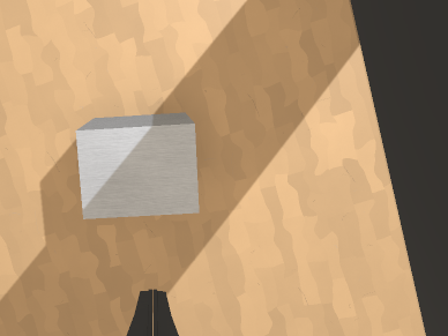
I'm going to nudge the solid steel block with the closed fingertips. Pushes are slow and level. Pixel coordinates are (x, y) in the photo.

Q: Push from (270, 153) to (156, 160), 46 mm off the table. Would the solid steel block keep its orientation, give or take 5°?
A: Yes
